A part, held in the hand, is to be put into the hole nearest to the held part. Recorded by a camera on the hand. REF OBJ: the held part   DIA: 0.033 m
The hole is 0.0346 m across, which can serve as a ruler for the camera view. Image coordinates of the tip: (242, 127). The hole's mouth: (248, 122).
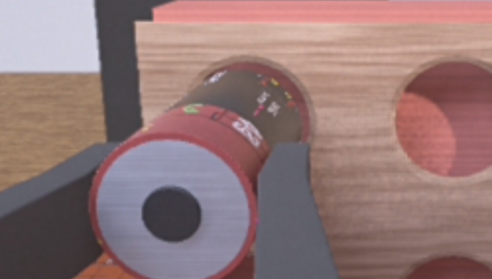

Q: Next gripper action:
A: It's lined up and straight, so guide it straight in.
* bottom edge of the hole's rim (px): (251, 179)
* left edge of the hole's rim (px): (187, 122)
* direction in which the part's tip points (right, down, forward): [0.00, -0.22, 0.98]
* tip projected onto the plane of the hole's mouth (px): (246, 122)
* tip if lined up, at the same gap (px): (243, 127)
